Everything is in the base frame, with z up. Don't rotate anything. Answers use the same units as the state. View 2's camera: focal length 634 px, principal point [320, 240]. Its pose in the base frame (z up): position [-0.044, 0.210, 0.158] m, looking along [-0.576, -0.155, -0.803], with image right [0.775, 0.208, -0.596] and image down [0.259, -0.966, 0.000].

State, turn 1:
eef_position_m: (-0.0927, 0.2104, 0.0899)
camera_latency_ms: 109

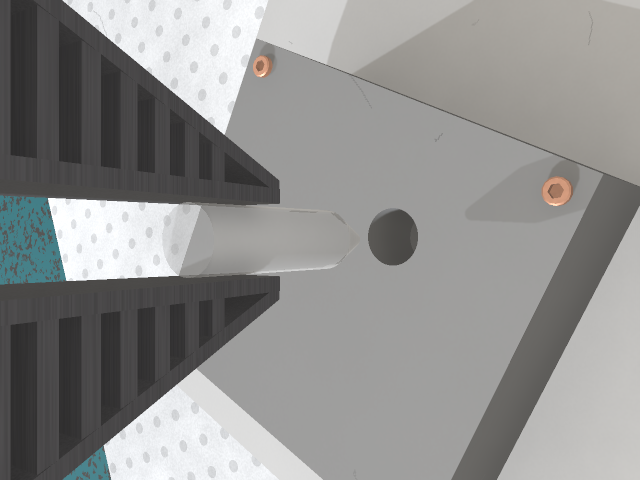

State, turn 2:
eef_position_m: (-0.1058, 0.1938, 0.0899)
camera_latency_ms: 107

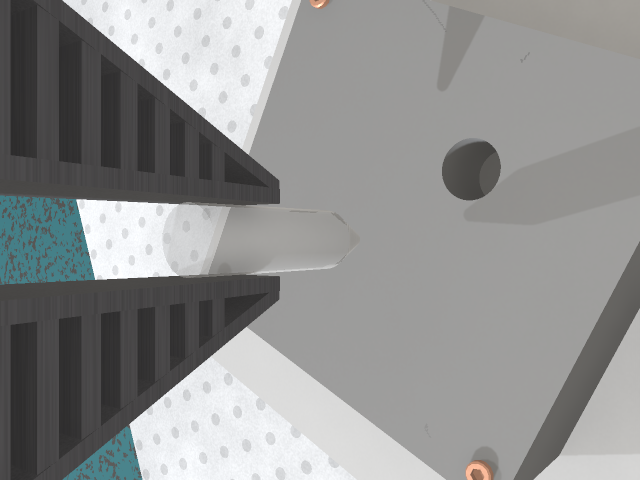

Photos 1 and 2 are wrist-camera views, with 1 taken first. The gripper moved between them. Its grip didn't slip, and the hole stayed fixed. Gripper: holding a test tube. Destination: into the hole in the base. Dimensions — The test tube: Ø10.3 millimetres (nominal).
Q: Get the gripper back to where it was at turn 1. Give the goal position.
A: (-0.0927, 0.2104, 0.0899)
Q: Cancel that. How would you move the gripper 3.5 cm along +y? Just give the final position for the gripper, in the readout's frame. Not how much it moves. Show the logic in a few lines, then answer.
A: Now at (-0.1058, 0.1938, 0.0899)
Move by (0.0000, 0.0350, 0.0000)
x: -0.1058 + 0.0000 = -0.1058
y: 0.1938 + 0.0350 = 0.2288
z: 0.0899 + 0.0000 = 0.0899
Answer: (-0.1058, 0.2288, 0.0899)
